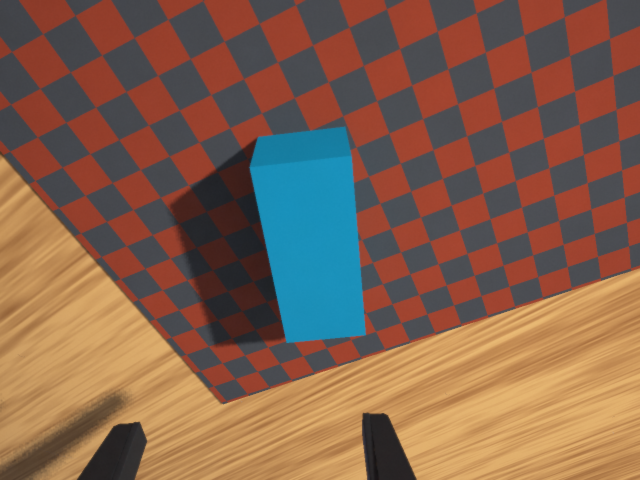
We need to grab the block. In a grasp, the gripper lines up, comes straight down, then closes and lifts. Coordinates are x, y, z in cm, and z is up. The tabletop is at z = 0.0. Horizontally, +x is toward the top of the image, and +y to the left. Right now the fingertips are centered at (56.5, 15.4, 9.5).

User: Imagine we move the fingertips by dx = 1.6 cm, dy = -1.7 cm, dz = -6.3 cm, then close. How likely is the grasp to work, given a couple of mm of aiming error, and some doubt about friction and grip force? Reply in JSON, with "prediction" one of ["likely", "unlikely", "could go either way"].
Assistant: {"prediction": "could go either way"}
